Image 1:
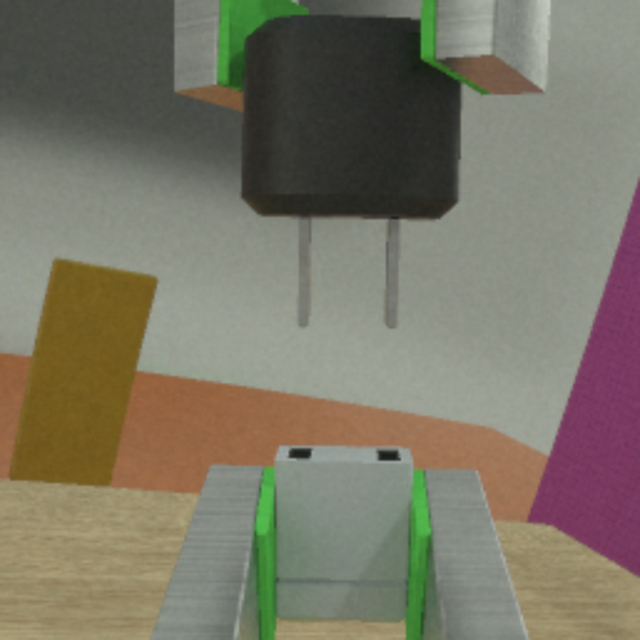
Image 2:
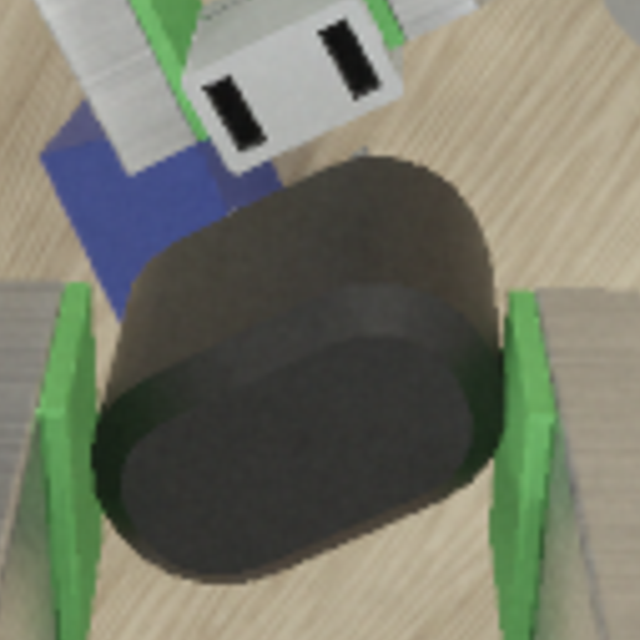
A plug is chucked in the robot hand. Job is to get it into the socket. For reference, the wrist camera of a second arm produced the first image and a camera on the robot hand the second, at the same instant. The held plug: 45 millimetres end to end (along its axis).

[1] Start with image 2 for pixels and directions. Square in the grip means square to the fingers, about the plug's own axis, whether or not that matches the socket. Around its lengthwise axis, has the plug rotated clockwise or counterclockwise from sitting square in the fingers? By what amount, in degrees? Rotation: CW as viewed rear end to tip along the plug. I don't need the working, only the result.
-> Counterclockwise, 29°
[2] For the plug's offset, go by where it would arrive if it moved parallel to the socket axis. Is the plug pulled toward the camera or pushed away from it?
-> pushed
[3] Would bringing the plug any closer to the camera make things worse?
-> No
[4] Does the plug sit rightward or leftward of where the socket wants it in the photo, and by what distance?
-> Rightward, 3.0 mm
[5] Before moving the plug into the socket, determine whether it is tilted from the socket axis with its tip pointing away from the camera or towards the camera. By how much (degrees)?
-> 0°
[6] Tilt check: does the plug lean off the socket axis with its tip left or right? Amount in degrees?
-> 0°
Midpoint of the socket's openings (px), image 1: [344, 453]
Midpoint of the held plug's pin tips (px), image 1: [347, 326]
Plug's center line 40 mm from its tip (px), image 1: [353, 57]
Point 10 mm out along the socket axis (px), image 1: [345, 385]
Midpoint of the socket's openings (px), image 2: [292, 86]
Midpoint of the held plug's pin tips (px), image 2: [312, 206]
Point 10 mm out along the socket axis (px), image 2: [288, 123]
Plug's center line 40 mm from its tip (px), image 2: [296, 426]
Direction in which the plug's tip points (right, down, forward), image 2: [-0.01, -0.52, 0.85]
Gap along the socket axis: 18.0 mm
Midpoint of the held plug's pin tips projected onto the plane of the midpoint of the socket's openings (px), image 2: [318, 134]
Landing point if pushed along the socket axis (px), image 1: [344, 446]
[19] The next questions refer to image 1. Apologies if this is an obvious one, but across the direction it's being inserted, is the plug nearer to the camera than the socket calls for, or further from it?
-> further
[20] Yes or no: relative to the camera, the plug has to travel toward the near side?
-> Yes
